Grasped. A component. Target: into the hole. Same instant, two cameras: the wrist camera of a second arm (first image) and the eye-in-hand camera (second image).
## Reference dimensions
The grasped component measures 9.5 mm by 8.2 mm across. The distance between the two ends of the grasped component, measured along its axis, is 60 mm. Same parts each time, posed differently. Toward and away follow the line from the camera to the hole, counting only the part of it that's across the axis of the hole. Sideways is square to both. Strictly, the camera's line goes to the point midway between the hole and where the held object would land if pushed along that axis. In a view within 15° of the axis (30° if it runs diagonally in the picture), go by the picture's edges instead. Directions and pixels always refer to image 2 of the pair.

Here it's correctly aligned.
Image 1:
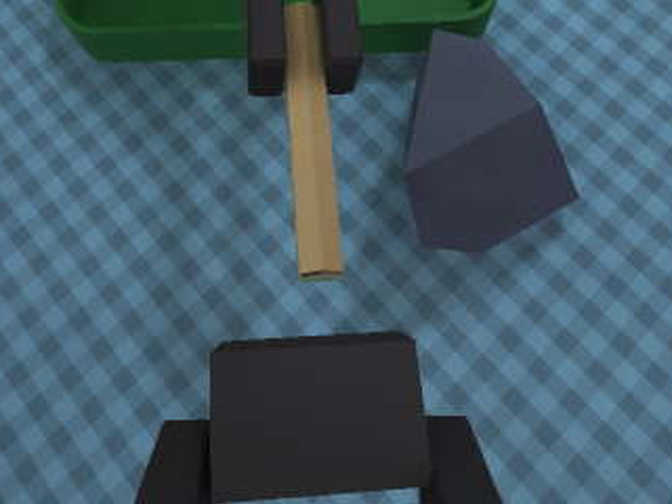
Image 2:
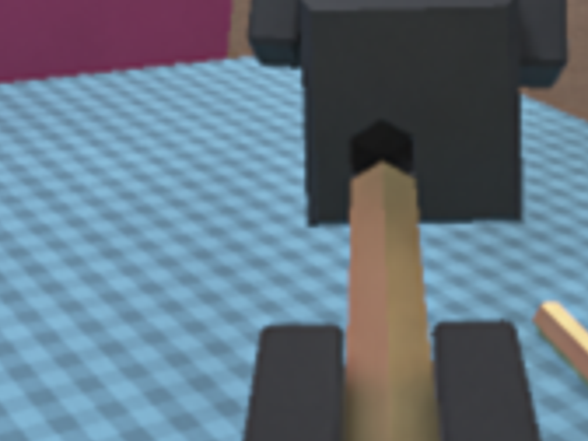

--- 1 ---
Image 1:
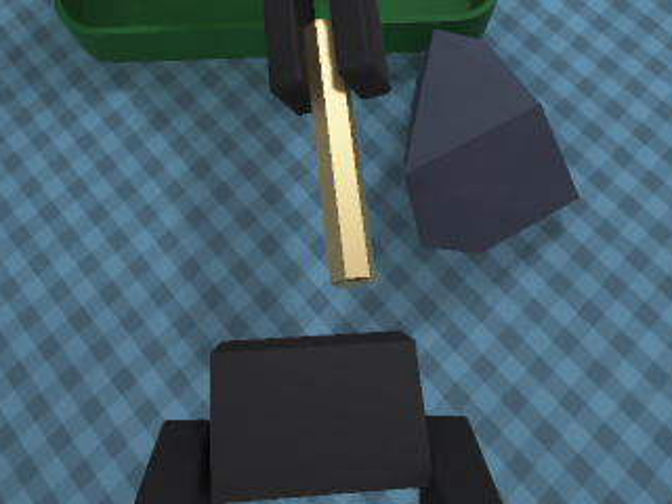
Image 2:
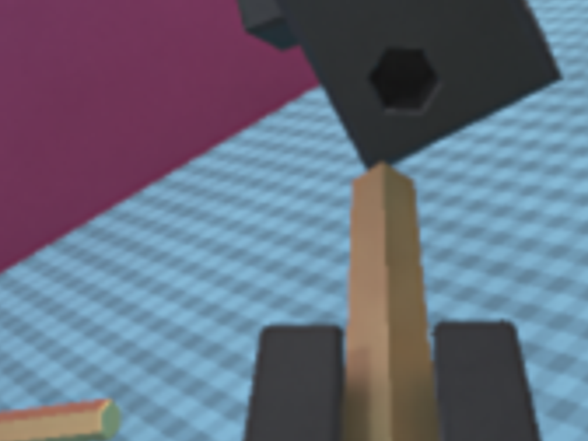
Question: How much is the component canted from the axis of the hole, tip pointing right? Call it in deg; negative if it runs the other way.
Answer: -1

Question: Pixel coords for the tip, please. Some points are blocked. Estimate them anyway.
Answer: (383,196)

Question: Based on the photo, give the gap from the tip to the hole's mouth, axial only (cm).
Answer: 1.28 cm

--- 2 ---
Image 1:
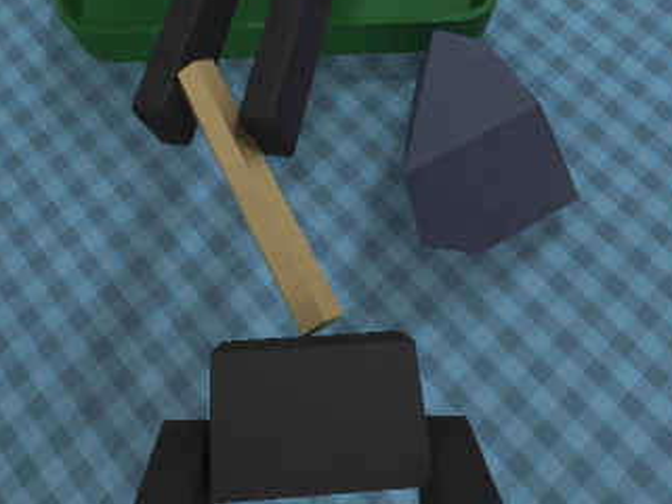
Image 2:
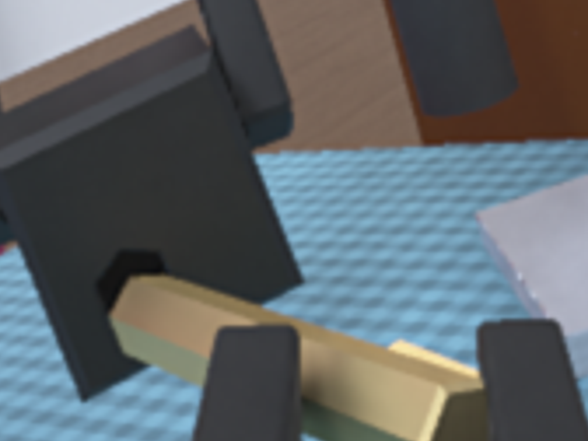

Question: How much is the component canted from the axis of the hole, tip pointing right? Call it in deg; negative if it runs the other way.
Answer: -23

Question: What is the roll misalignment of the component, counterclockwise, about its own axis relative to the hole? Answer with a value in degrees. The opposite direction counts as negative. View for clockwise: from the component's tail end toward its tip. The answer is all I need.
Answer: 1

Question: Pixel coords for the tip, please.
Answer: (142,312)

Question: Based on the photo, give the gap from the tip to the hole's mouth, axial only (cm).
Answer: 0.41 cm

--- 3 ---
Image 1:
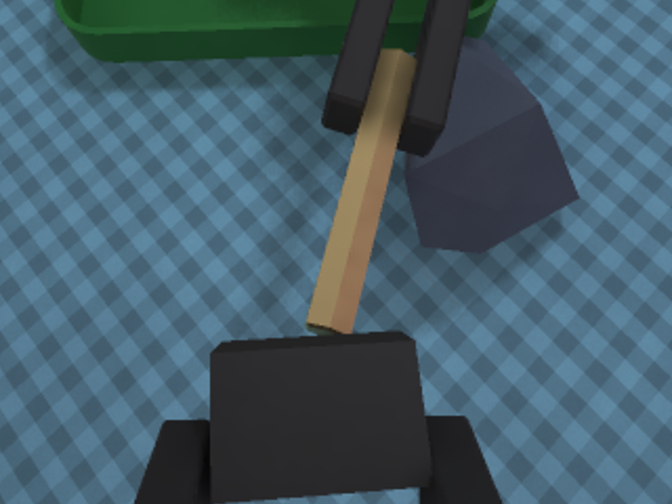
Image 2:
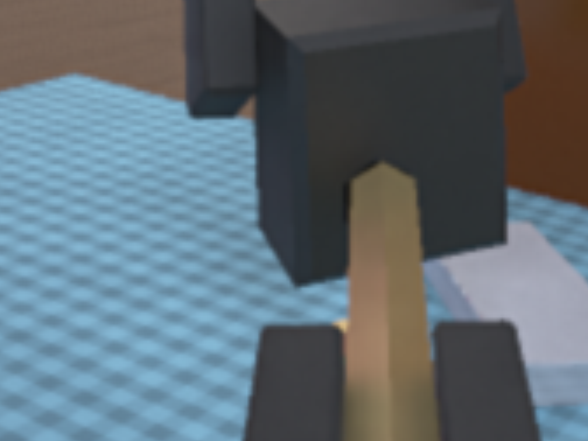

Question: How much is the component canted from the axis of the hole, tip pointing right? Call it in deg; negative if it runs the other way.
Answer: 16

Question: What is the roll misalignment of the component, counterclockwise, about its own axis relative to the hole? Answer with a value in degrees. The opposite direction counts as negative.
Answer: 0

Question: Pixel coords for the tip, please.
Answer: (383,196)

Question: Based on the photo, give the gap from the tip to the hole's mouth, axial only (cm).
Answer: 0.26 cm

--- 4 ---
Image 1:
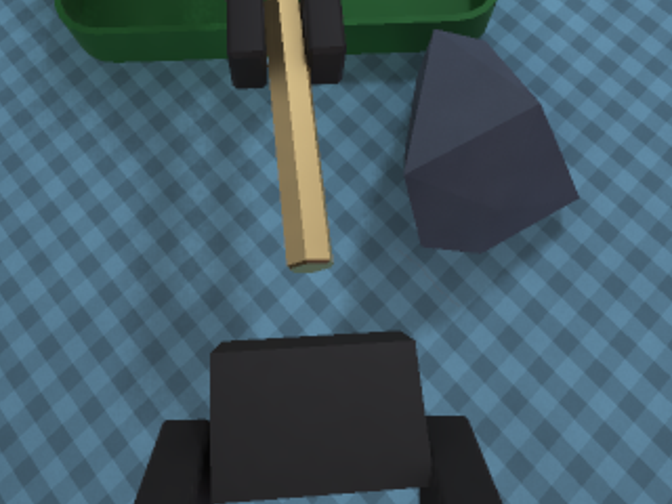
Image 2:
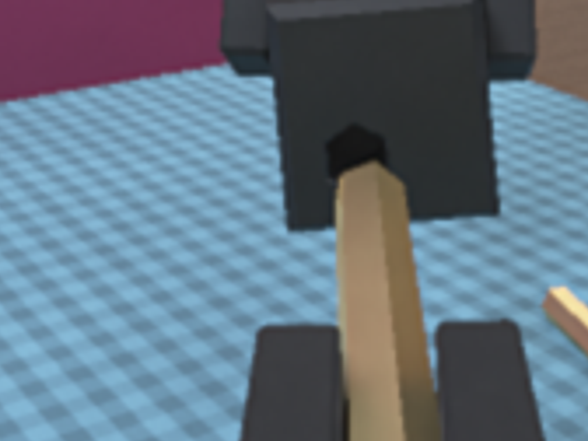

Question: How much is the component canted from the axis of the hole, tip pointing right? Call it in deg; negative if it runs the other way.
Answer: -2

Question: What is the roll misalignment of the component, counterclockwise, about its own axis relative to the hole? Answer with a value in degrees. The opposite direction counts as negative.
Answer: -14

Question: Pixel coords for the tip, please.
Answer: (369,195)

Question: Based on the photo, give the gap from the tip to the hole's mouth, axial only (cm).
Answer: 1.45 cm
